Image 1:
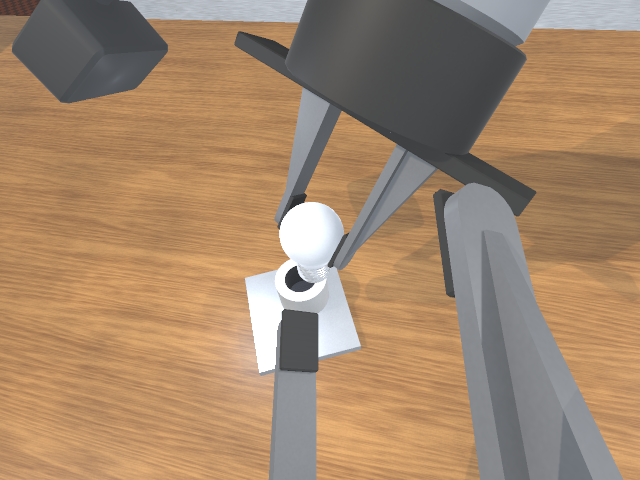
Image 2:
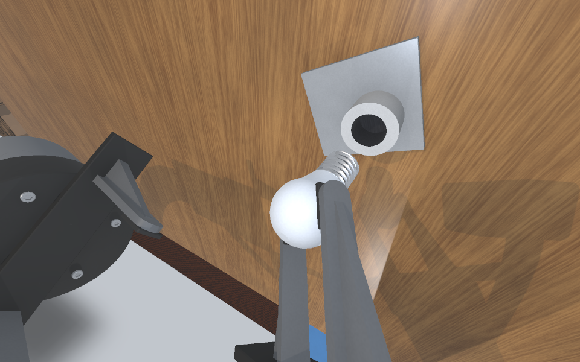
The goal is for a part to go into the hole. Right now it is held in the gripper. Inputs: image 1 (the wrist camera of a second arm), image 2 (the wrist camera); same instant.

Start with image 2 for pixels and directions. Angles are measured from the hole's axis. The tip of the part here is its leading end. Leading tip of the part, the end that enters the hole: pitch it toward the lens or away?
Away

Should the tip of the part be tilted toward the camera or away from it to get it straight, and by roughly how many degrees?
Away from the camera, 7°

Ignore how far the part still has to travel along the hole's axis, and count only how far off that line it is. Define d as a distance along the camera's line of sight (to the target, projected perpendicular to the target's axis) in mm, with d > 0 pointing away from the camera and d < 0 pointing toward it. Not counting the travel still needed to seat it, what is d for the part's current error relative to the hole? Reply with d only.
11.4

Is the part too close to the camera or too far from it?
Too far

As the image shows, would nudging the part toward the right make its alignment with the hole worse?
No

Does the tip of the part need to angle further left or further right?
Further left

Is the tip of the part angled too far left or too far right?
Too far right
